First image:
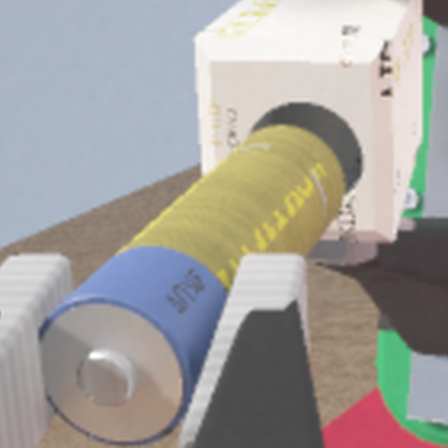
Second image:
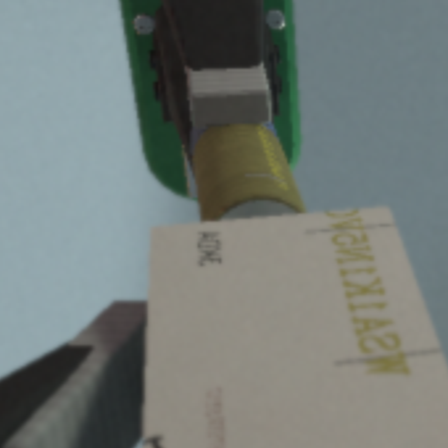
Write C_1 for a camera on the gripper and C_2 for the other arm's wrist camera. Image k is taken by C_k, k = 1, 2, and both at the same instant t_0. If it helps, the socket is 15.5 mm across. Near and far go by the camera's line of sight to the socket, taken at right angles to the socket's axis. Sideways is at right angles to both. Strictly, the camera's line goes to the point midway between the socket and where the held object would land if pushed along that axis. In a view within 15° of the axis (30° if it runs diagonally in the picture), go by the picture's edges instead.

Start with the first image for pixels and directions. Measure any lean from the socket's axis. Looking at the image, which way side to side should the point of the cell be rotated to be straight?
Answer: Left
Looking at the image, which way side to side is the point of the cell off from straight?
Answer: Right
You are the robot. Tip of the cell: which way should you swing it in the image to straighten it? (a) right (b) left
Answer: b
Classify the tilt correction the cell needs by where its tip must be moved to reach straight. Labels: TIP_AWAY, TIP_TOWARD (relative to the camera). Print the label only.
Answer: TIP_AWAY
